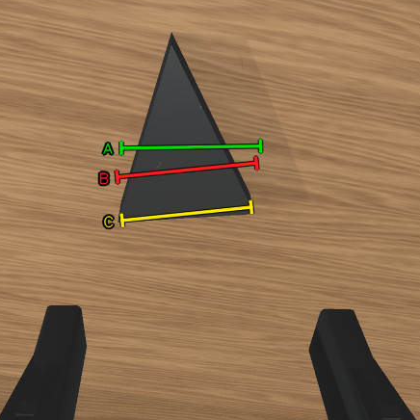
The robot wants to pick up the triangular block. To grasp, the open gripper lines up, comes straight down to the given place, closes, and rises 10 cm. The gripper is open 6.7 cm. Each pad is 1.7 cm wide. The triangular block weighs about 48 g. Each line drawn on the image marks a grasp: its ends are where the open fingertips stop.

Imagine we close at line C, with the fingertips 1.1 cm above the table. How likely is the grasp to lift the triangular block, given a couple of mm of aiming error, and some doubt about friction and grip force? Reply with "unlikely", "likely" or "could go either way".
unlikely
